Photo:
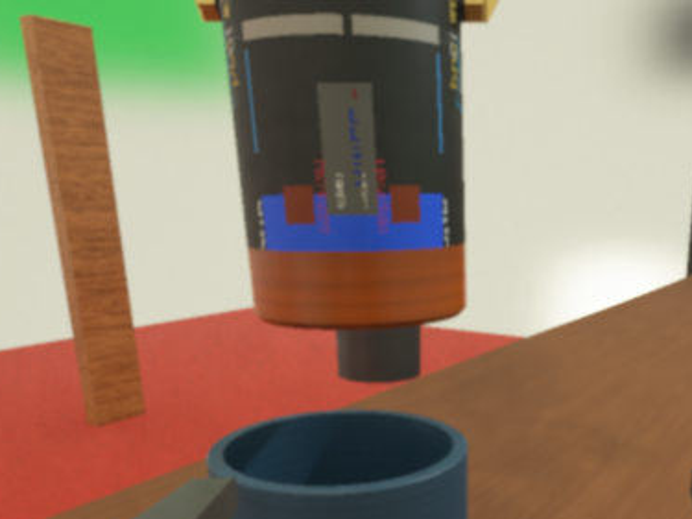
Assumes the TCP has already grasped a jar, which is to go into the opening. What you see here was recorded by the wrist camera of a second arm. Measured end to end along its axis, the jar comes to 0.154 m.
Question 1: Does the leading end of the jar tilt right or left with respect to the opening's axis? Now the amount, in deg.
Right, 1°
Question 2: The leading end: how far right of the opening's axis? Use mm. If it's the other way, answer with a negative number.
8.6
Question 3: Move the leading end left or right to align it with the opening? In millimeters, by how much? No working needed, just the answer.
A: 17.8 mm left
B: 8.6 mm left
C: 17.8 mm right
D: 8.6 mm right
B
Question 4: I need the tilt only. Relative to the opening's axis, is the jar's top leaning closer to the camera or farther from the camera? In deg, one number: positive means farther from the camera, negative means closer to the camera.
1
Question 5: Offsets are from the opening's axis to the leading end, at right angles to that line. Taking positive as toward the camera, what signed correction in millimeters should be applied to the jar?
+13.0 mm
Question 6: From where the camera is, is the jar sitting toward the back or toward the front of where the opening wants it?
back
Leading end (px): (363, 313)
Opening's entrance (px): (341, 444)
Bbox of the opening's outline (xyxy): [222, 412, 453, 486]
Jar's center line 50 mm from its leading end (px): (352, 142)
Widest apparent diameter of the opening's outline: 231 px
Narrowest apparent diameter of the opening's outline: 73 px
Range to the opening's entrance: 23.9 cm
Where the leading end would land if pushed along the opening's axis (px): (368, 430)
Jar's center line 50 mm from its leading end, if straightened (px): (356, 142)
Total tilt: 2°
